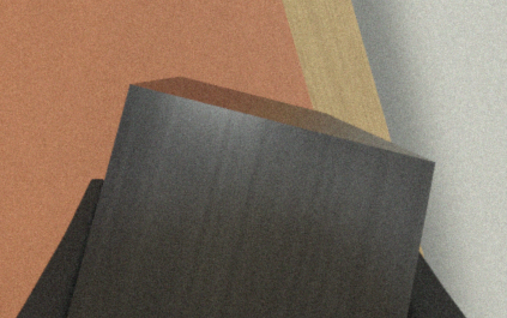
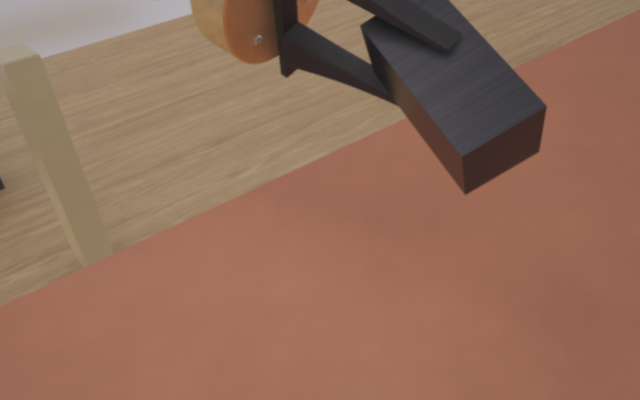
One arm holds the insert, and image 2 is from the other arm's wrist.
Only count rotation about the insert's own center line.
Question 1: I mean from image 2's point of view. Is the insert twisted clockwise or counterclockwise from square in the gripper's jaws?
counterclockwise
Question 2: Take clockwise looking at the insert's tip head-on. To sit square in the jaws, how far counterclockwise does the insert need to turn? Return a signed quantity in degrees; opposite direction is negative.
-16
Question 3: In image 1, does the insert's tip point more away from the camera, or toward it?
away
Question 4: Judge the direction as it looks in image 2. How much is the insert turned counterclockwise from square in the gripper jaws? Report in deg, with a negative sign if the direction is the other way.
+16
